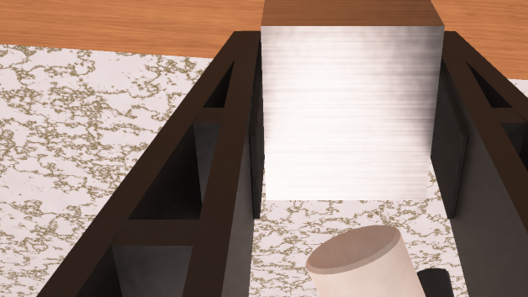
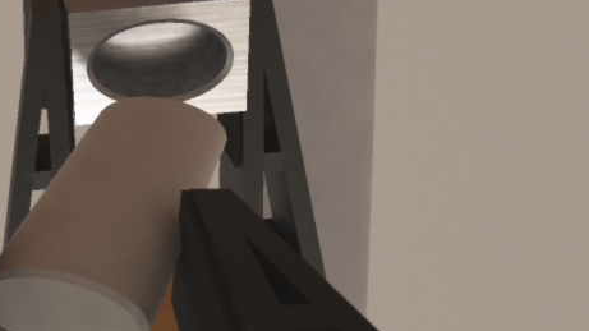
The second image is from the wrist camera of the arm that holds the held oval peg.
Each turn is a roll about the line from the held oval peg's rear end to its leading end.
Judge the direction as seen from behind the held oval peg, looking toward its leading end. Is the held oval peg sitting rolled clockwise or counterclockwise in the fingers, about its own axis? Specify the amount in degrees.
0°
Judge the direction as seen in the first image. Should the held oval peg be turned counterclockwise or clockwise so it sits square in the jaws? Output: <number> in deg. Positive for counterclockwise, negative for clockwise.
0
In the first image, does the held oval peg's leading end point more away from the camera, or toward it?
toward
